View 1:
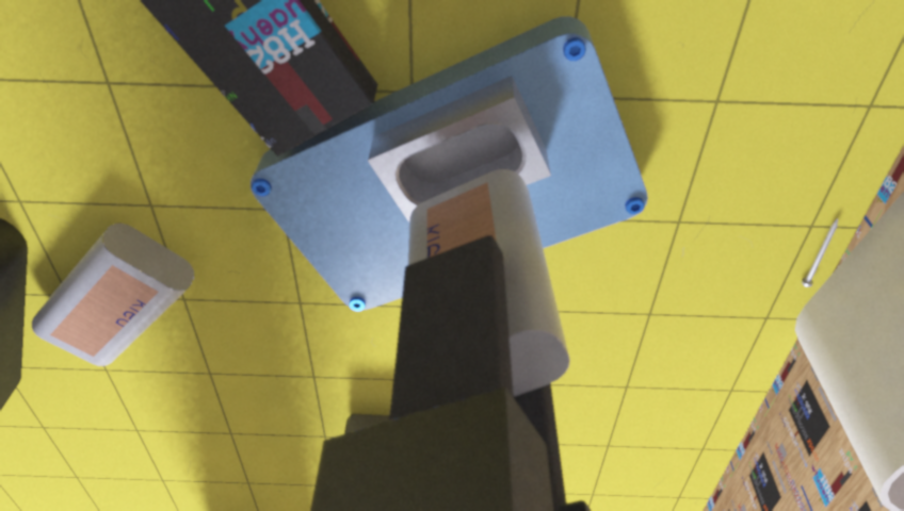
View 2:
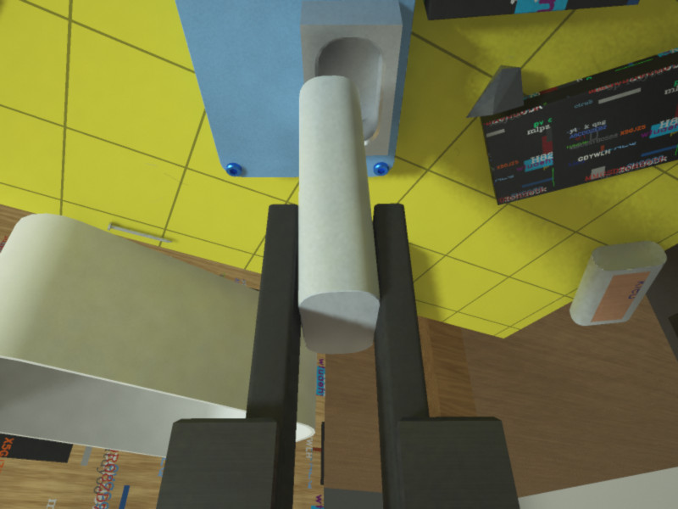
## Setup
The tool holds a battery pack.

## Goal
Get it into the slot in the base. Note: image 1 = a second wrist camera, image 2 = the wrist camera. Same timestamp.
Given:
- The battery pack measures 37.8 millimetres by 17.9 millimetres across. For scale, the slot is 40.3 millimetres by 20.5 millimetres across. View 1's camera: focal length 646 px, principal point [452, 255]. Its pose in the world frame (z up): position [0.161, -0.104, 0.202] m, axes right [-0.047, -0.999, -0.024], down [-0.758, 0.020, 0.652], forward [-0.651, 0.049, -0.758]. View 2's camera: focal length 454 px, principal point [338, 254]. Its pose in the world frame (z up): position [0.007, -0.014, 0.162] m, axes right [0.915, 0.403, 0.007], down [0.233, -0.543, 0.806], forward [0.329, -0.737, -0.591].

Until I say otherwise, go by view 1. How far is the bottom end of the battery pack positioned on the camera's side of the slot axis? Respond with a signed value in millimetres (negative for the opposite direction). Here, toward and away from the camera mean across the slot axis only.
-5.7
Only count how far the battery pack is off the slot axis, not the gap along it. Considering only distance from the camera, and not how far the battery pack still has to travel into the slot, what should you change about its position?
Move it closer to the camera
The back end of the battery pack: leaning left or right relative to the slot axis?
Right
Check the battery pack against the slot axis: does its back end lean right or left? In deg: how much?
Right, 3°
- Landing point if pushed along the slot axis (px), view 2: [330, 99]
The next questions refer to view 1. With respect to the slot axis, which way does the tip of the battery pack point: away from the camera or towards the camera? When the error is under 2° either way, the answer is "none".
Away
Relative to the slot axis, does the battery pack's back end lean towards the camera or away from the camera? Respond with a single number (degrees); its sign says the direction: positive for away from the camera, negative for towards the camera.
-4
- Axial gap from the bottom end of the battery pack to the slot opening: 14.1 mm
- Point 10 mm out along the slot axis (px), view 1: [459, 186]
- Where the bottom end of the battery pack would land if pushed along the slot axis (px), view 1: [469, 183]
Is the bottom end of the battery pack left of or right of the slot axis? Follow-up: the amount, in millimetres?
Right, 3.1 mm
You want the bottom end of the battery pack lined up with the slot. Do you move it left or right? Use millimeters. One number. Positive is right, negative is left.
-3.1
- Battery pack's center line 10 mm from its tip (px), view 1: [470, 227]
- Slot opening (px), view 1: [459, 168]
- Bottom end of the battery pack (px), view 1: [469, 209]
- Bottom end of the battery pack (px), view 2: [330, 126]
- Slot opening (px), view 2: [349, 98]
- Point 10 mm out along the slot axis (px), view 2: [350, 117]
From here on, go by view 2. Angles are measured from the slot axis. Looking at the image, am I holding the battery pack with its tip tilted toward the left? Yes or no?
Yes
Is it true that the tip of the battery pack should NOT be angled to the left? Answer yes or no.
yes
